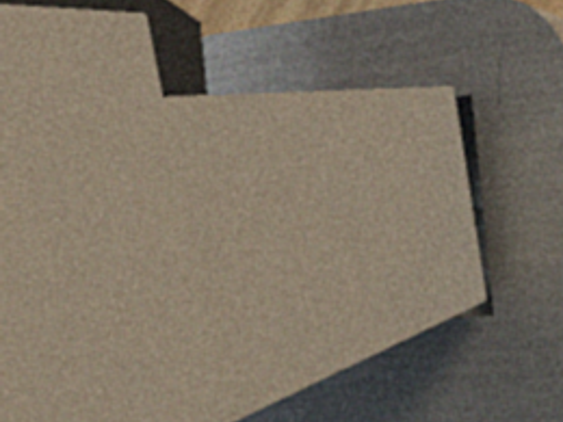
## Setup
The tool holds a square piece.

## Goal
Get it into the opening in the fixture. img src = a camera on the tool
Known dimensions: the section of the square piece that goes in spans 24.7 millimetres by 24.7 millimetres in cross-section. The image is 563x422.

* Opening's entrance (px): [385, 214]
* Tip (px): [375, 204]
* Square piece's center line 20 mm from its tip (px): [265, 230]
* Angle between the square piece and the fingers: 17 degrees
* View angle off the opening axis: 32 degrees
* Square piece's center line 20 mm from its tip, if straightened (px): [262, 209]
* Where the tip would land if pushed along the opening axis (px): [396, 204]

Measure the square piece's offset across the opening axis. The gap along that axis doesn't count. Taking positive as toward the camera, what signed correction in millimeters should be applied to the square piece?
-1.6 mm

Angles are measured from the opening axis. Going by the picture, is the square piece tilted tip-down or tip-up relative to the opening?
tip-up

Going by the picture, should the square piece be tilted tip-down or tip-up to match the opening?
tip-down

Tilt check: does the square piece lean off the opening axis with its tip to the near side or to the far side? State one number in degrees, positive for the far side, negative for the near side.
0

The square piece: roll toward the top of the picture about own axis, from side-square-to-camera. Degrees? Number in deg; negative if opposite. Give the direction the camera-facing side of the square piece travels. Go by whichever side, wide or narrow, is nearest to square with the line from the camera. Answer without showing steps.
-6

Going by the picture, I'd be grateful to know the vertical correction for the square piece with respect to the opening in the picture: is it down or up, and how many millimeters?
Down, 1.2 mm

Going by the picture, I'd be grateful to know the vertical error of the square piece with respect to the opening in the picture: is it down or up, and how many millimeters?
Up, 1.2 mm
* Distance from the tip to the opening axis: 2.0 mm
